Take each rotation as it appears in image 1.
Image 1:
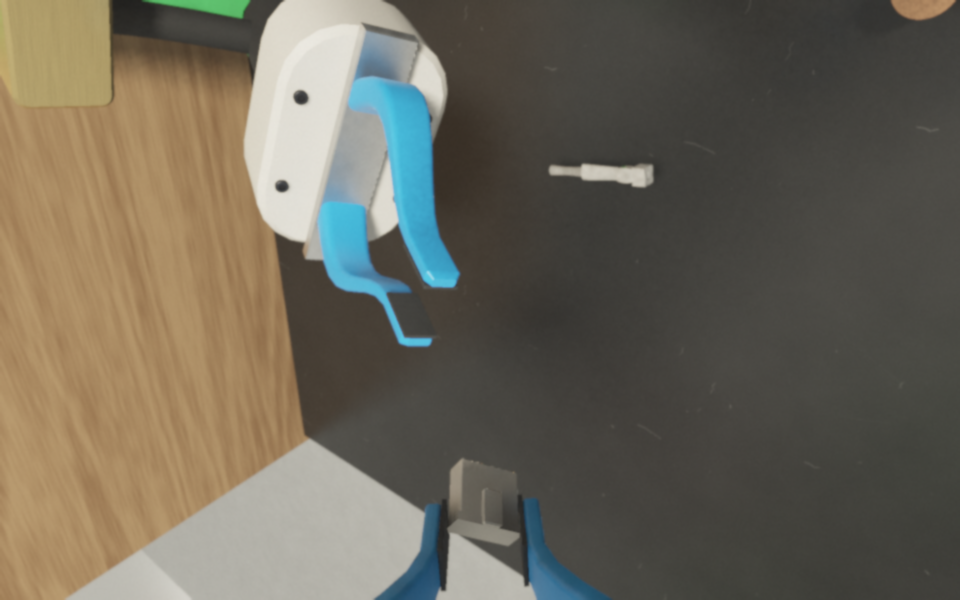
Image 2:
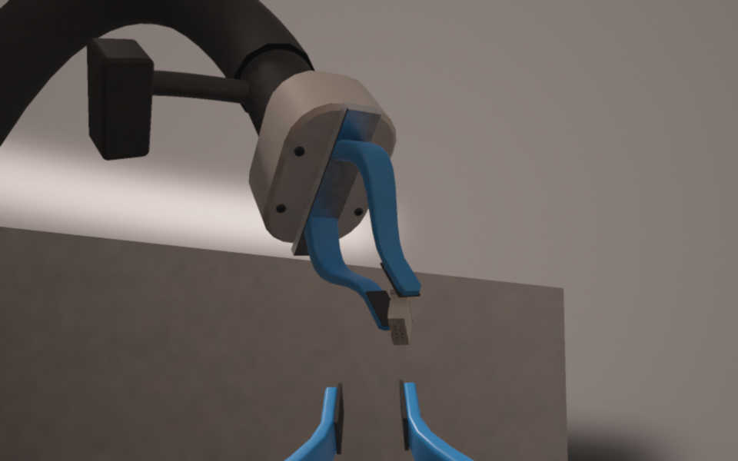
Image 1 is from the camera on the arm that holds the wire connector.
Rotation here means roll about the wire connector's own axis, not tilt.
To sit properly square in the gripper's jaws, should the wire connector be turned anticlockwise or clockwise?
Anticlockwise
